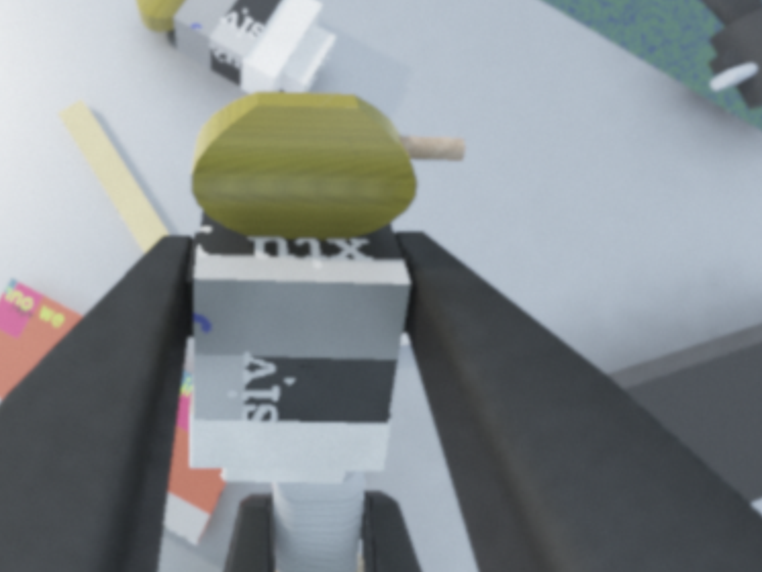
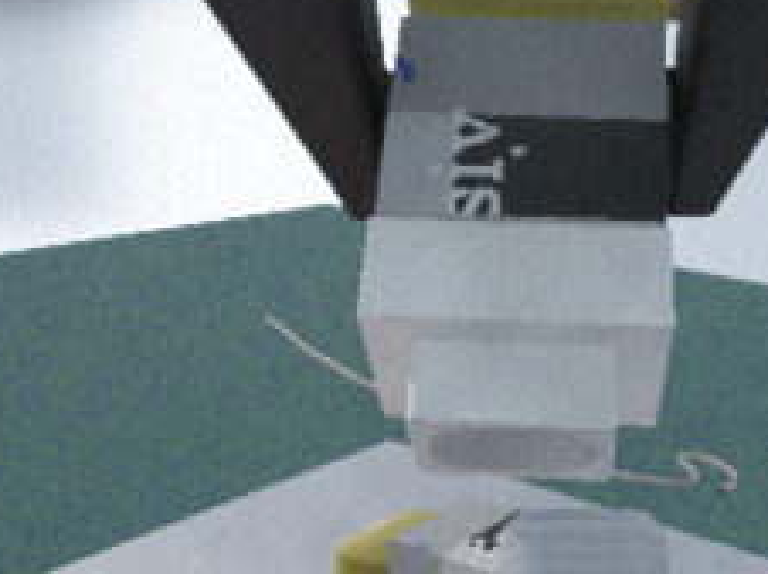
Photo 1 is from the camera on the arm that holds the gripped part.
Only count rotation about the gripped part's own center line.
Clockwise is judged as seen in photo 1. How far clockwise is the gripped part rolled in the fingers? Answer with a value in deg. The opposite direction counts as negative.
0
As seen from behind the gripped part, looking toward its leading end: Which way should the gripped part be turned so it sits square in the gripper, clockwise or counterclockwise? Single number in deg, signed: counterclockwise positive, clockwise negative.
0
